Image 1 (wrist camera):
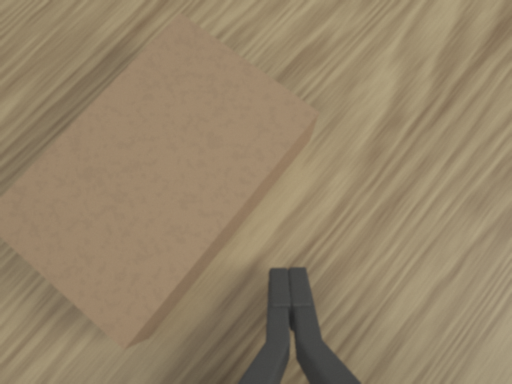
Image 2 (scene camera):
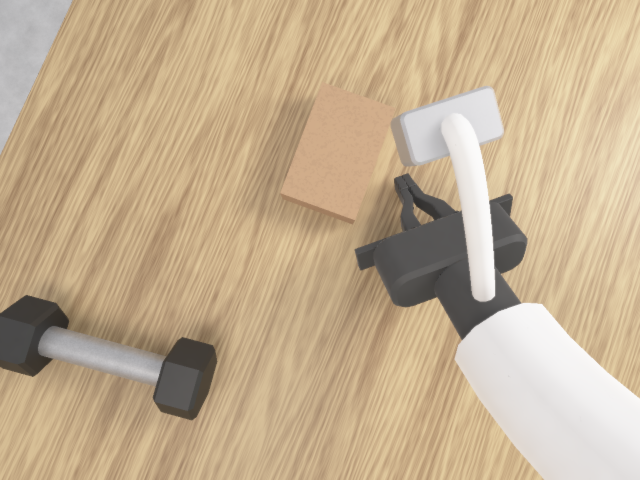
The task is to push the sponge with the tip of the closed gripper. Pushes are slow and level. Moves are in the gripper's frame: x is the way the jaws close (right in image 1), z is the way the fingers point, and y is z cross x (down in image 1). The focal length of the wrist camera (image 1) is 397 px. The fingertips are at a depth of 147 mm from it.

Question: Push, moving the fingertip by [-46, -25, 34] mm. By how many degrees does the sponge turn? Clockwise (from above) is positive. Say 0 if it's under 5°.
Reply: 0

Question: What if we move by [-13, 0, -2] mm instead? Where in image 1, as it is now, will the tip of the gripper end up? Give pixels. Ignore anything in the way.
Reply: [251, 285]

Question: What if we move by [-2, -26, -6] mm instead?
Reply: [285, 244]
